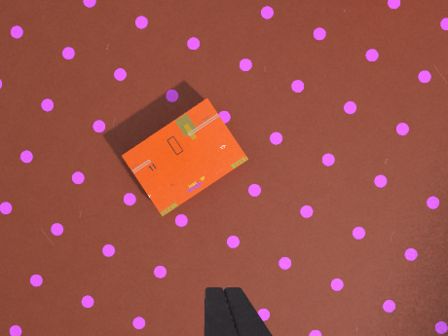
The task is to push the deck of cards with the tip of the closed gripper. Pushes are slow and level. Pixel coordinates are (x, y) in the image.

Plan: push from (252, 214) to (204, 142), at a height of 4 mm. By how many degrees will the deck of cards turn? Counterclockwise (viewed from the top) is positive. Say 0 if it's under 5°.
31
